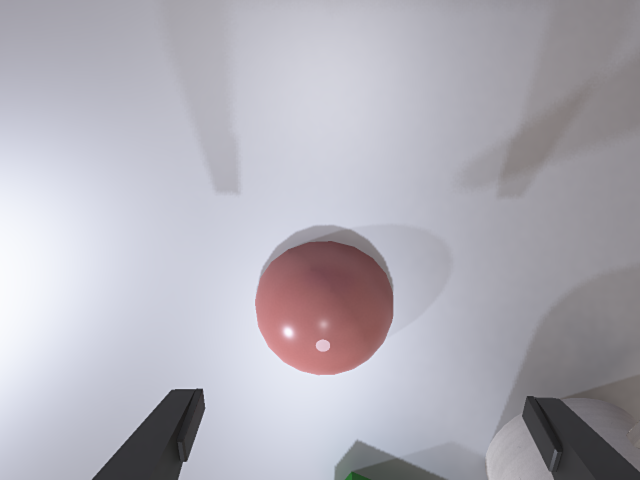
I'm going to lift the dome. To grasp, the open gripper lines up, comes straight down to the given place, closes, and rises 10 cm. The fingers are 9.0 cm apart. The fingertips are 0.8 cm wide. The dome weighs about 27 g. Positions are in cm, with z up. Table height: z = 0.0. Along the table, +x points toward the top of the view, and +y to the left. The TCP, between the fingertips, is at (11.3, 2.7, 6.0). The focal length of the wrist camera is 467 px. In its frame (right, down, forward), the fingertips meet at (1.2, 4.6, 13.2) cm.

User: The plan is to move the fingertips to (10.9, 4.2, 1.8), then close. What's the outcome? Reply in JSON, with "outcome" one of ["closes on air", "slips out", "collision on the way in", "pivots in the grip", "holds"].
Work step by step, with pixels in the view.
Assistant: Open fingertips: (192, 324) and (436, 329)
Their height above the table: 1.8 cm
Way in: clear.
The fingers overlap it by 1.0 cm from their tips.
They meet a corner or a slope.
That's too steep for friction to hold.
Answer: {"outcome": "slips out"}

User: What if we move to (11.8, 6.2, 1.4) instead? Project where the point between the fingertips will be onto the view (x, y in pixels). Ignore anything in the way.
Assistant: (261, 300)

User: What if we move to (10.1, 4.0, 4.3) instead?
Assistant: (317, 393)

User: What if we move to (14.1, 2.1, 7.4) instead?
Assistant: (395, 349)

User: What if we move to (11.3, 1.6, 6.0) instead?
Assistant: (400, 402)
